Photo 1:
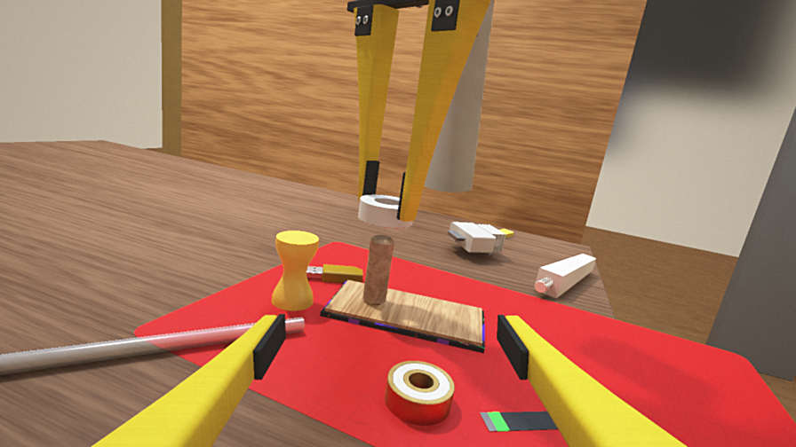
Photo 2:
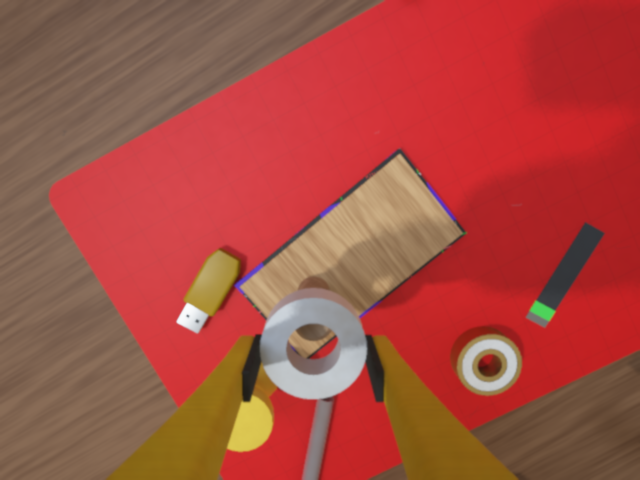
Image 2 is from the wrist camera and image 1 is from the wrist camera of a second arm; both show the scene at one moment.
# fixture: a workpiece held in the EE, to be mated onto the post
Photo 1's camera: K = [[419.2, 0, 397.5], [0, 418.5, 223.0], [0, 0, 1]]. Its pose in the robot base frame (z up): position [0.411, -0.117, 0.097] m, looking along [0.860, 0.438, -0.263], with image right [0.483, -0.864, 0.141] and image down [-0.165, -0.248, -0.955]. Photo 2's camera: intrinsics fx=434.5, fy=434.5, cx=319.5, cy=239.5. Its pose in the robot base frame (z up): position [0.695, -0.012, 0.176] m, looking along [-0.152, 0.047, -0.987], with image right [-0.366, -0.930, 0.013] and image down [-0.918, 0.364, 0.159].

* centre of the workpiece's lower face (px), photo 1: (385, 219)
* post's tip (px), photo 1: (382, 237)
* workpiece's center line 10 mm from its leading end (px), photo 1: (387, 205)
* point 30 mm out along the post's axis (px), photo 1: (389, 193)
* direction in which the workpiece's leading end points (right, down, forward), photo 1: [-0.14, 0.95, 0.26]
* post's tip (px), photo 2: (313, 323)
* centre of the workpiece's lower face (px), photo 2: (313, 335)
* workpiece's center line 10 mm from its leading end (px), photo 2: (313, 346)
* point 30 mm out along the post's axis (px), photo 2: (313, 356)
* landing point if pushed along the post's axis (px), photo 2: (313, 323)
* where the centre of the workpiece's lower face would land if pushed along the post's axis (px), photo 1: (382, 237)
